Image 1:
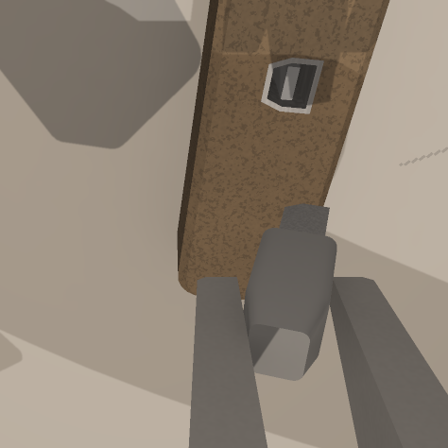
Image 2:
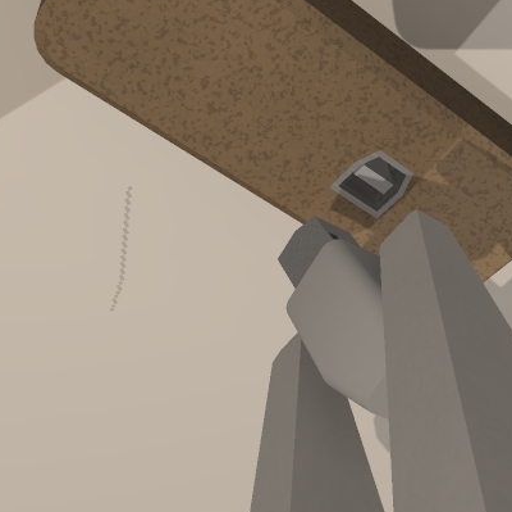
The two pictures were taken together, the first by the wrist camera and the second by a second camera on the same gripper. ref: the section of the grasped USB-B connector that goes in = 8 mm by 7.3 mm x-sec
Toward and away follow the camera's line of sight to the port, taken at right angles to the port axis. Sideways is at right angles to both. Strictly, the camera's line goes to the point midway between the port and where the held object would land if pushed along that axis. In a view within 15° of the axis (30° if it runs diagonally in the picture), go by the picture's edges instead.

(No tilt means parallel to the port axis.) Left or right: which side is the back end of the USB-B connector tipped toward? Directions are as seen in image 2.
Right

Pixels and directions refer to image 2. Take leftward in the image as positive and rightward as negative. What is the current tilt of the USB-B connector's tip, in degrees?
14°

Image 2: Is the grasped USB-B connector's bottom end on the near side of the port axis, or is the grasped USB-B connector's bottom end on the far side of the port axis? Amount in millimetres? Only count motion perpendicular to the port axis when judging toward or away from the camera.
Near side, 9.8 mm

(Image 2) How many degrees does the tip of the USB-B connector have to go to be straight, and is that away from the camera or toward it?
9°, toward the camera

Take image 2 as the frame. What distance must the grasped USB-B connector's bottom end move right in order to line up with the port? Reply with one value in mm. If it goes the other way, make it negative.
+10.0

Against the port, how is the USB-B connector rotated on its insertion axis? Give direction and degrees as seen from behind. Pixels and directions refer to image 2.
Anticlockwise 6°

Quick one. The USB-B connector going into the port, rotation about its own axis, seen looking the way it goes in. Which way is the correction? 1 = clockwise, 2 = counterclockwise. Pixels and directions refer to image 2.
1
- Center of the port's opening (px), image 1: (290, 85)
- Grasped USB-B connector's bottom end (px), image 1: (304, 223)
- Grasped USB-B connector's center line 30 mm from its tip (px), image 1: (279, 340)
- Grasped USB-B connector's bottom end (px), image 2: (316, 246)
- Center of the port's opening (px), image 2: (374, 182)
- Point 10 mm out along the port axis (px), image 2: (385, 221)
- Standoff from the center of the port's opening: 23.6 mm
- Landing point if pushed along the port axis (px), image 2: (299, 147)
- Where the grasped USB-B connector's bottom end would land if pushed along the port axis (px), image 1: (284, 152)

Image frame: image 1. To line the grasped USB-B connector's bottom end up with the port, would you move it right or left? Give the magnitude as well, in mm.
Right, 4.6 mm

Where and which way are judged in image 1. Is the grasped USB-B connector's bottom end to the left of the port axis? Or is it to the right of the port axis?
Left
